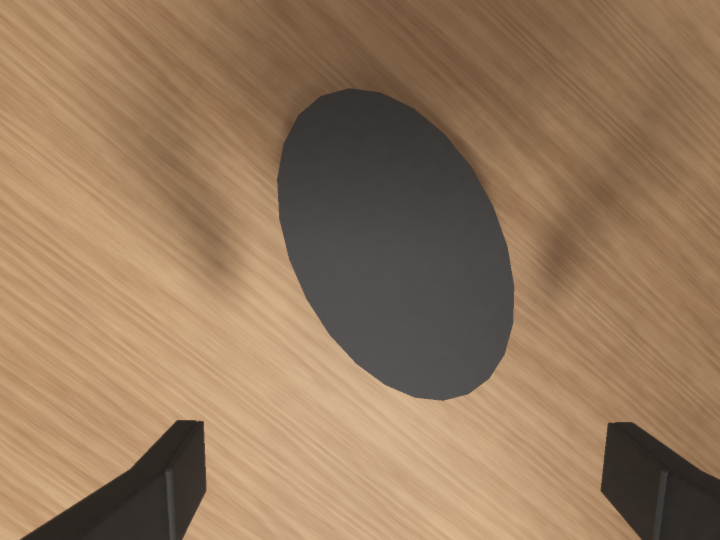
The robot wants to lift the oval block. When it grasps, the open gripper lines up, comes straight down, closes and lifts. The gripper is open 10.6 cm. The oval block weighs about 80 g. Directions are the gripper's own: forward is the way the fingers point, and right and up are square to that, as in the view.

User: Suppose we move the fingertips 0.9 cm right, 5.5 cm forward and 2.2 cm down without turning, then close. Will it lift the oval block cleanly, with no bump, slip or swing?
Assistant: No.
